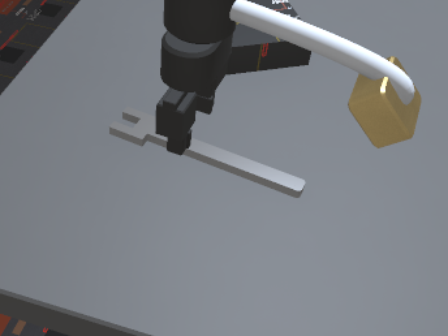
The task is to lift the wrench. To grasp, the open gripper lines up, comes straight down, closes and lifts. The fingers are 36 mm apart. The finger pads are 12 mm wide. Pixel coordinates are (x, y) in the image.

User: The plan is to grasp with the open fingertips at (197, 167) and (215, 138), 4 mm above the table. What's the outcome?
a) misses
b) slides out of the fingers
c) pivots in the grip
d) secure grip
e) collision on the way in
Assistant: d
